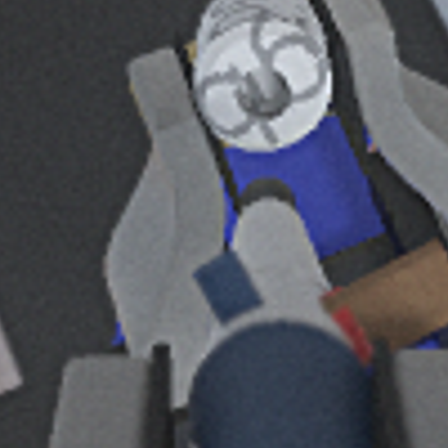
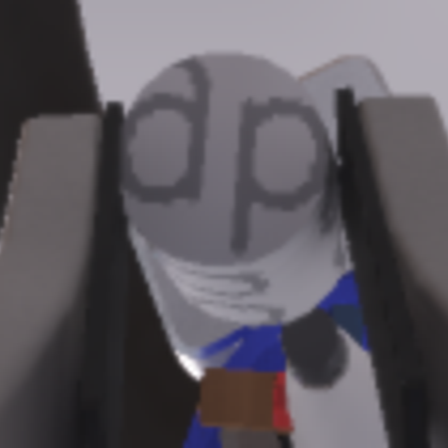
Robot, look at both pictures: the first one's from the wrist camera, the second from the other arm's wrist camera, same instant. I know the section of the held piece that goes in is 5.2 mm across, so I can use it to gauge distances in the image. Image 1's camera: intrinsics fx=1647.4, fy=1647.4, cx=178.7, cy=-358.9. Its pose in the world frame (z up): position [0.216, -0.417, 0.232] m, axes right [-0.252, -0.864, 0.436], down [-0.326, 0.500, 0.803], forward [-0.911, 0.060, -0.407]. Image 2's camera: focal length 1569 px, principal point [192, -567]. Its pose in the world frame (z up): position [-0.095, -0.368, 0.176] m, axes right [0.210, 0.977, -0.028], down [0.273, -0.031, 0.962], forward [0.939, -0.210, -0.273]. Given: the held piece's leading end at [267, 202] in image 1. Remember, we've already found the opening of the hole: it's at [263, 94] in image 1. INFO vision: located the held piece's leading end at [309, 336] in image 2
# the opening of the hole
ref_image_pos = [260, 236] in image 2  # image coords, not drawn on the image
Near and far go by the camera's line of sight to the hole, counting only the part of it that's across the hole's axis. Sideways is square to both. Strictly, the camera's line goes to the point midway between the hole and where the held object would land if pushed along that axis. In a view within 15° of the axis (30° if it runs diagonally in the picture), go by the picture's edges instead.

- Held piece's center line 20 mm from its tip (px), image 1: [274, 299]
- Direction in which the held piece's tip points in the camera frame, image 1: [0.03, -0.04, 1.00]
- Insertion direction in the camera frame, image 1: [0.04, -0.05, 1.00]
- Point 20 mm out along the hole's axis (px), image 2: [294, 302]
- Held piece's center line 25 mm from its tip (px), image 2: [336, 395]
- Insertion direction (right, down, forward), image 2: [-0.18, -0.66, -0.73]
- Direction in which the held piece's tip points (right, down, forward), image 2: [-0.16, -0.66, -0.73]
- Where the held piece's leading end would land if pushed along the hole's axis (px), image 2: [268, 258]
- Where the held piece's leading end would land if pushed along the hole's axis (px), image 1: [264, 109]

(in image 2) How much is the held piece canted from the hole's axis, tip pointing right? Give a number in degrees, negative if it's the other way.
1

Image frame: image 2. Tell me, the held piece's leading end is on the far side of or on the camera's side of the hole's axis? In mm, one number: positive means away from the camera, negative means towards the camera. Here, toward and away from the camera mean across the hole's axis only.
-1.7

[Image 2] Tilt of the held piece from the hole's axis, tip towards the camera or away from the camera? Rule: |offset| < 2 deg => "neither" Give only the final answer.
neither
